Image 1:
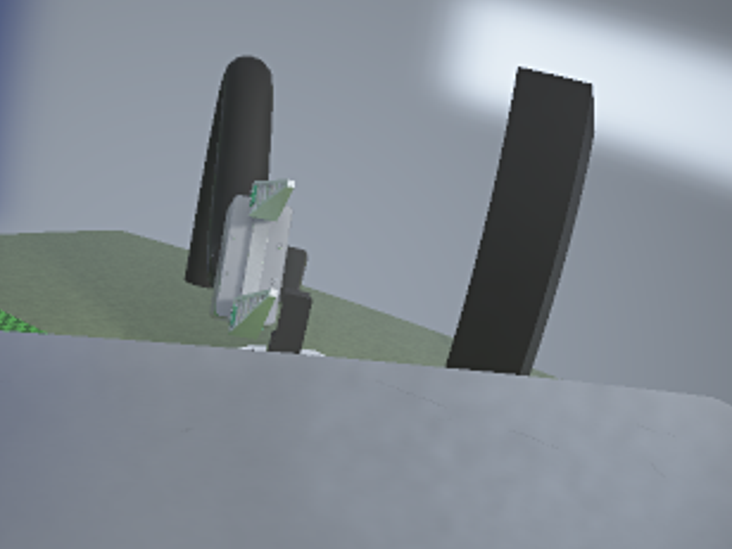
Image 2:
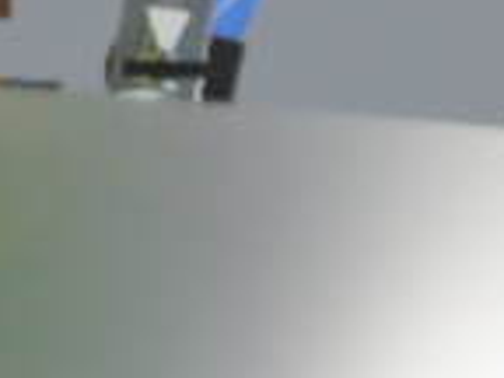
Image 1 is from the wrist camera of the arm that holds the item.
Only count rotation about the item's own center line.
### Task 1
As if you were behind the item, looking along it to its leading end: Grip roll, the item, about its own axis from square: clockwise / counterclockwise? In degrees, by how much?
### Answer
Clockwise, 8°
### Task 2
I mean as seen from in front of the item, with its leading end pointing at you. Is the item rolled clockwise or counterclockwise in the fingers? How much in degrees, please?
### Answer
Counterclockwise, 8°
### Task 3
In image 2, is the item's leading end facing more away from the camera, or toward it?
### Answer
Toward
